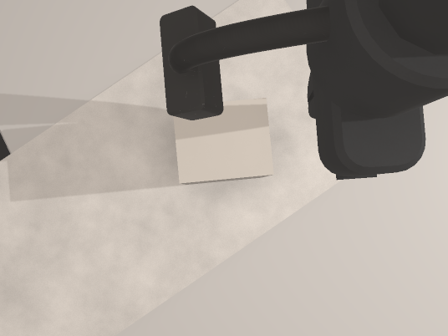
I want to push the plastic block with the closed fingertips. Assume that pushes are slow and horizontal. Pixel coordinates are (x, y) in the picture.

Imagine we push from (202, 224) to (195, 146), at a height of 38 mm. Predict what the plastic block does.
It slides, and turns clockwise by about 40° (seen from above).

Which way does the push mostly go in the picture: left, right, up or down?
up
